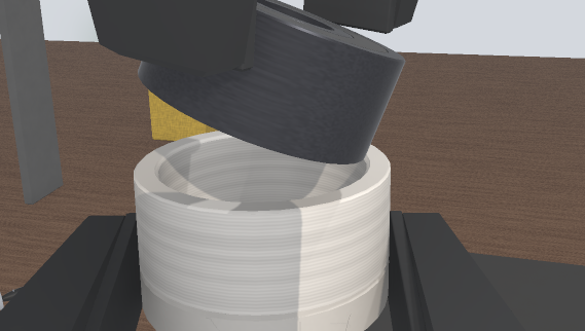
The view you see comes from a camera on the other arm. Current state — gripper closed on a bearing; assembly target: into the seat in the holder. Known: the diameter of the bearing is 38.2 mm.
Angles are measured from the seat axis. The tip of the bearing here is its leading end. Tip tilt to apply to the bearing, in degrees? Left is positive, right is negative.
-22°
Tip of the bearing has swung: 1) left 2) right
1
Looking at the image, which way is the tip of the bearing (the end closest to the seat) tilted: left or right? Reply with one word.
left
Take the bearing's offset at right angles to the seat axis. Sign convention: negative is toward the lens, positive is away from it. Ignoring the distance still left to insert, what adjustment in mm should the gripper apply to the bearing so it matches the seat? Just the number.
16.0
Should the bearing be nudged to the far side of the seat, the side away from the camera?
Yes
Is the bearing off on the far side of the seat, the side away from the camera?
No
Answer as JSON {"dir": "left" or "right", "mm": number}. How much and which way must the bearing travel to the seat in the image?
{"dir": "right", "mm": 1.3}
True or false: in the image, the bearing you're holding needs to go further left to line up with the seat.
False
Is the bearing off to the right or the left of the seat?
It's off to the left.
